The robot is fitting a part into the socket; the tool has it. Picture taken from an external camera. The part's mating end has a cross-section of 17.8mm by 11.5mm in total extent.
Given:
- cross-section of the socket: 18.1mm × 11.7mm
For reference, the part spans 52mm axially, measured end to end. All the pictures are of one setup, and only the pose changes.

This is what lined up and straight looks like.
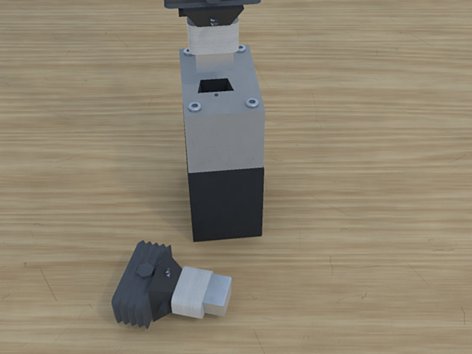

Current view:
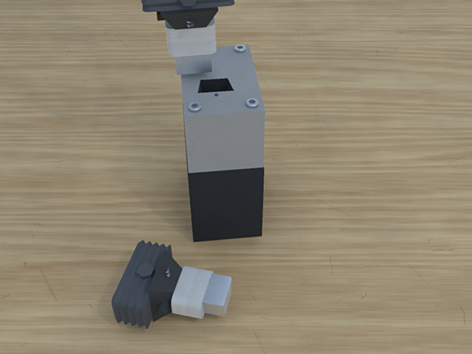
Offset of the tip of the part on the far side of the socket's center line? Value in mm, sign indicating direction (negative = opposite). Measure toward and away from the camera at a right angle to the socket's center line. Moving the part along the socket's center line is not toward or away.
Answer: 10.3
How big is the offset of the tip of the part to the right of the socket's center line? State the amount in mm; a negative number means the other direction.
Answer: -10.3
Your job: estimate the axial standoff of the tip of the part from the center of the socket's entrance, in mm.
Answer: 4.1 mm

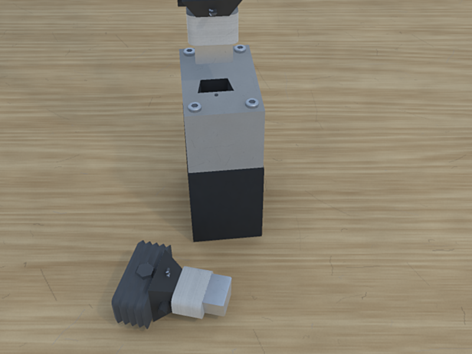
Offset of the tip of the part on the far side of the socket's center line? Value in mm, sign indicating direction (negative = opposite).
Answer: 0.0
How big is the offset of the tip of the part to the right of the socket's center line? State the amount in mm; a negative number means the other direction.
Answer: -0.1
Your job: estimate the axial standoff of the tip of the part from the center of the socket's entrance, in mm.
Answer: 15.9 mm

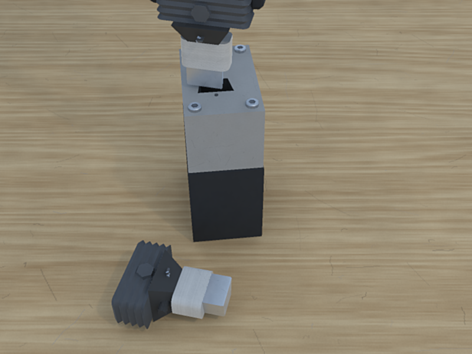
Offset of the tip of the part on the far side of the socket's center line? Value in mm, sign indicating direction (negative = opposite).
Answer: 1.2
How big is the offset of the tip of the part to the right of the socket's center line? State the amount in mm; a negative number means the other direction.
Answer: -3.7
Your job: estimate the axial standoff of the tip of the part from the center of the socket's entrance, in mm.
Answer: 2.2 mm

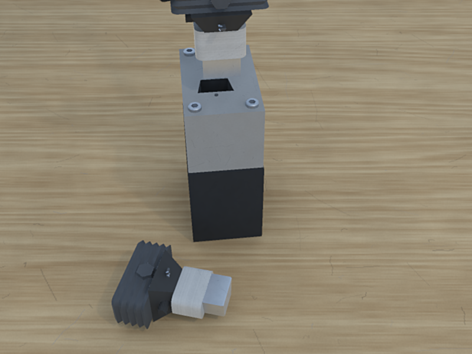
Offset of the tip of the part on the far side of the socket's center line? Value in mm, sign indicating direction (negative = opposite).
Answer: -4.6
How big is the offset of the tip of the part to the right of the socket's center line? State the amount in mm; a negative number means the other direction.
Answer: 3.1
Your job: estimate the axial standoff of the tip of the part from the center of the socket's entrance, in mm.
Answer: 10.9 mm

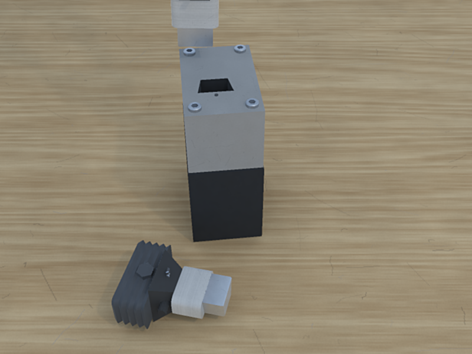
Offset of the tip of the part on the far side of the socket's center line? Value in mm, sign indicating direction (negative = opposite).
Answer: 24.7
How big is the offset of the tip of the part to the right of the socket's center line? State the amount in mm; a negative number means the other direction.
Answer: -8.7
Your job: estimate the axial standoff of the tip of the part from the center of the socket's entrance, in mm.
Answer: 10.8 mm
